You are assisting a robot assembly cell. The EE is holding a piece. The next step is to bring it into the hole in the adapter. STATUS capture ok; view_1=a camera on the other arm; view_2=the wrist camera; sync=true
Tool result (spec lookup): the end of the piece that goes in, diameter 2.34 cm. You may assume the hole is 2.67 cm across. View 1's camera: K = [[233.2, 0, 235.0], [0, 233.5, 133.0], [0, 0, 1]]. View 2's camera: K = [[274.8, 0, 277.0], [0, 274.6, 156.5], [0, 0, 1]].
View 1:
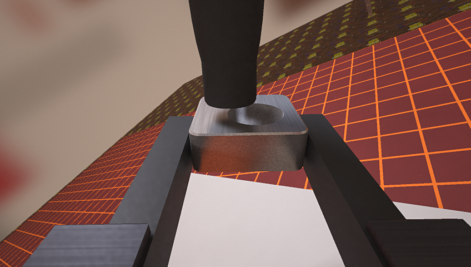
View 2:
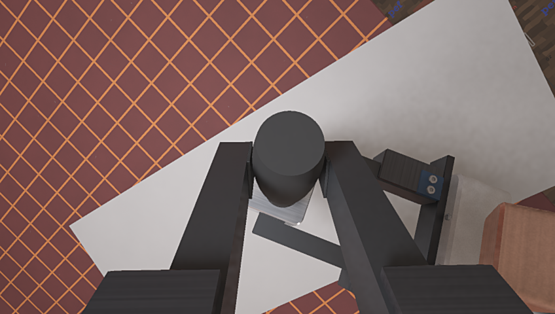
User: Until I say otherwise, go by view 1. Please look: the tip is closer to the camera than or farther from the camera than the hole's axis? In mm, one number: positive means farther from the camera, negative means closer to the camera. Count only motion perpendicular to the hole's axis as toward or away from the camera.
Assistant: -2.1
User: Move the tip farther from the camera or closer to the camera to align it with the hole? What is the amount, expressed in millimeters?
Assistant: Farther, 2.1 mm
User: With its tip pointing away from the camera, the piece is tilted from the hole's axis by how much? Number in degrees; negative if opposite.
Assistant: -2
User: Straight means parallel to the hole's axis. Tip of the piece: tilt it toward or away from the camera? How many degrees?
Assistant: Away, 2°
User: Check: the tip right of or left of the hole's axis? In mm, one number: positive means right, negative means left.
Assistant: -11.5
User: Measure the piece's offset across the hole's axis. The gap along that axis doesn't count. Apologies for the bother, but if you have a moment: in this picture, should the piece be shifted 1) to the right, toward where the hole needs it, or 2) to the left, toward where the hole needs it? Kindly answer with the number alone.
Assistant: 1
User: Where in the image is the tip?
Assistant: (230, 100)
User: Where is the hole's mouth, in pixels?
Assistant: (255, 113)
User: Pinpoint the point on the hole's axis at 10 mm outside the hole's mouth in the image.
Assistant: (255, 92)
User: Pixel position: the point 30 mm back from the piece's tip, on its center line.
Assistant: (227, 28)
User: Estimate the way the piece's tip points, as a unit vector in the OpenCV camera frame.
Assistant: [0.03, 0.90, 0.43]
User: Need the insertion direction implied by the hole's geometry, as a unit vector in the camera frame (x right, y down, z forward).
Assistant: [0.01, 0.89, 0.46]
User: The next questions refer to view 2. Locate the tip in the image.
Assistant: (282, 189)
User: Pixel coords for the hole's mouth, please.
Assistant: (285, 174)
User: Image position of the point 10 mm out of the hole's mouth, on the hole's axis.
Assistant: (287, 171)
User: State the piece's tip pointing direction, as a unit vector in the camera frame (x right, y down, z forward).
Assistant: [-0.01, 0.29, 0.96]
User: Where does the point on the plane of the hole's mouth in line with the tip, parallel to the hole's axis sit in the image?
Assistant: (282, 191)
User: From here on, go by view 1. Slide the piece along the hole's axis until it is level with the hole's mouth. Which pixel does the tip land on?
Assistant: (230, 114)
